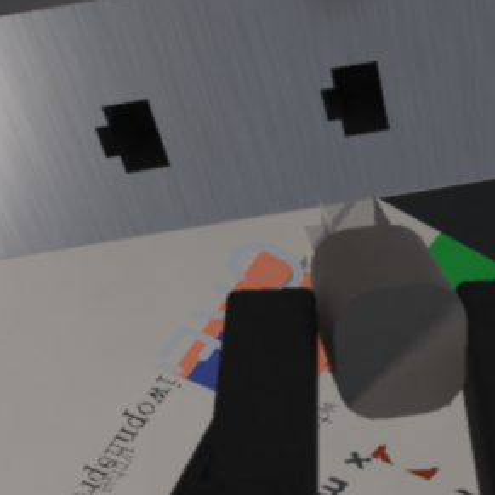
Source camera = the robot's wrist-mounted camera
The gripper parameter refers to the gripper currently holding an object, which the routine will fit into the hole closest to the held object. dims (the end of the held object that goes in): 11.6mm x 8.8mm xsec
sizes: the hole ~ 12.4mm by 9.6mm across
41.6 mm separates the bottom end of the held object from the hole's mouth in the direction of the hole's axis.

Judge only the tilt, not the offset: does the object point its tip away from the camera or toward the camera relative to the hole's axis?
away
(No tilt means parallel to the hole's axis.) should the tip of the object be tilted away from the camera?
no
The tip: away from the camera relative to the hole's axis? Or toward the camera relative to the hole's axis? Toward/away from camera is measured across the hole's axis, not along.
toward
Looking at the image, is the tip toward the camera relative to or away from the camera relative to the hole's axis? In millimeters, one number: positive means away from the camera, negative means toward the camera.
-3
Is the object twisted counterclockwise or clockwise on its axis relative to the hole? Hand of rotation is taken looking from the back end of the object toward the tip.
clockwise
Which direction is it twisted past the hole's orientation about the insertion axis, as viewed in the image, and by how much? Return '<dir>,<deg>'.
clockwise,8.7
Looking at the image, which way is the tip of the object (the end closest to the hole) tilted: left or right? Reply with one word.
left
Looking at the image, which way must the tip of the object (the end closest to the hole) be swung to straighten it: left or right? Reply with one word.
right
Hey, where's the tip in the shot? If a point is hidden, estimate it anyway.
x=349, y=239
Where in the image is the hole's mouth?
x=360, y=99
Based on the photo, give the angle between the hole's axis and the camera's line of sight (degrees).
28.1
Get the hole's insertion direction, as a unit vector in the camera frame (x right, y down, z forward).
[-0.08, -0.62, 0.78]
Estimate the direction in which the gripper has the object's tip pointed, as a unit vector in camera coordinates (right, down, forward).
[-0.23, -0.38, 0.90]
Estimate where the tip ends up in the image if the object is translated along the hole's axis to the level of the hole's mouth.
x=341, y=85
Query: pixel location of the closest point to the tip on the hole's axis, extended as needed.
x=372, y=255
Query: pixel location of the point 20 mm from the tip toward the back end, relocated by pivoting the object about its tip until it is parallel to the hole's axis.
x=354, y=345
